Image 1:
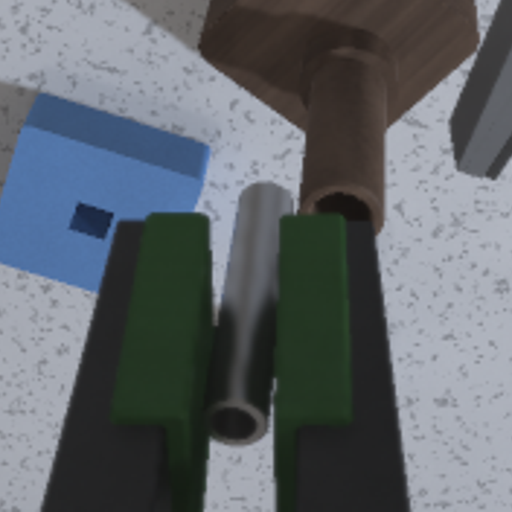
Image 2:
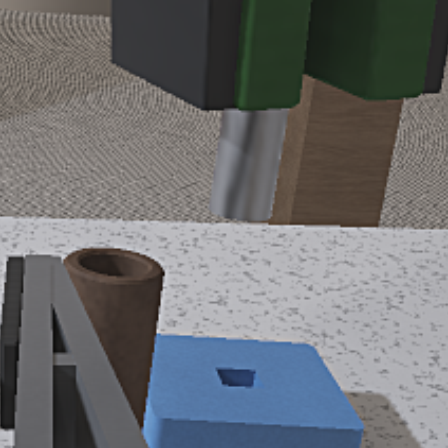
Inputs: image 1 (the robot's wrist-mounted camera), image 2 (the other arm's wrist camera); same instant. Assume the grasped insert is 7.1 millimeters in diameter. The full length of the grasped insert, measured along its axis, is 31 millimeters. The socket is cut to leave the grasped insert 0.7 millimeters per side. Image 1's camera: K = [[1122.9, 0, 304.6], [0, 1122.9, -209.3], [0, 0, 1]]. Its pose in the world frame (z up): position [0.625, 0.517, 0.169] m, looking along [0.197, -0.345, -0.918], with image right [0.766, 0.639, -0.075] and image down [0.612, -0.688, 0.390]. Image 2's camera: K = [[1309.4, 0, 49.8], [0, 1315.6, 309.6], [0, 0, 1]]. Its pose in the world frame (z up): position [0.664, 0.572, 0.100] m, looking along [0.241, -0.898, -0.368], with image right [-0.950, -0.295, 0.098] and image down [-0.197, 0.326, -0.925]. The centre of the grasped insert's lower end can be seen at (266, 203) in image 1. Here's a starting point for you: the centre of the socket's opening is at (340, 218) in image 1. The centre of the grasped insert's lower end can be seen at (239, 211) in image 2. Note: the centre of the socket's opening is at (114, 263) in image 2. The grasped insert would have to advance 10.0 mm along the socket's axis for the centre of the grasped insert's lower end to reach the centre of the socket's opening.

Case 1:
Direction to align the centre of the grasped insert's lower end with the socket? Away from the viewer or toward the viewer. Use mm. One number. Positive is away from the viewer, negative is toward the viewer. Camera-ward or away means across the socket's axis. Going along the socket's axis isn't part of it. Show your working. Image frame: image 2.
Image 2: tip at (239, 211), socket at (114, 263)
Image 1: tip at (266, 203), socket at (340, 218)
Let g be the gap along the axis, d the offset away from image 2's camera, and s the offset to the right in image 2
s ≈ 13.6 mm
In image 2 it looks 7.5 mm out along the axis: 0.94 g + 0.33 d - 0.02 s = 7.5
In image 1 it looks -9.6 mm across the axis (right is positive): -0.47 d - 0.88 s = -9.6
Solving: g = 10.0 mm, d = -5.0 mm
=> 5.0

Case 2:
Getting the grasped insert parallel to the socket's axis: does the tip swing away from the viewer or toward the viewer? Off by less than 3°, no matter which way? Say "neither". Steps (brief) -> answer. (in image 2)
Tip at (239, 211)
10 mm back along its center line: (253, 125)
If it were straight, that would be at (253, 125)
The difference has a component of 0.0 px toward the viewer
At about 2.04 px/mm, that's 0.0 / 2.04 = 0.0 mm
Its back end leans asin(0.0 / 10) = 0° that way
=> neither

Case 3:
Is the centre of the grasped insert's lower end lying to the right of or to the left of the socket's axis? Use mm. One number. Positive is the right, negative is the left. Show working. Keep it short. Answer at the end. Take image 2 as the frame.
Tip at (239, 211), socket at (114, 263)
Gap along the axis ≈ 10.0 mm
Pushed straight in, it lands at (226, 293)
Its miss has a component of 115.3 px to the right
Scale that way ≈ 8.47 px/mm
Offset = 115.3 / 8.47 = 13.6 mm
=> 13.6
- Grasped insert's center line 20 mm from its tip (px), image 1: (247, 334)
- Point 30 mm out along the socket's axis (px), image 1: (328, 411)
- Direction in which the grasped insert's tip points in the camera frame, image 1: [0.07, -0.39, 0.92]
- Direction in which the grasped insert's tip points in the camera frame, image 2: [-0.10, 0.92, 0.37]
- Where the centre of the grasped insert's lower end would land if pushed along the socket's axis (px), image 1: (274, 150)
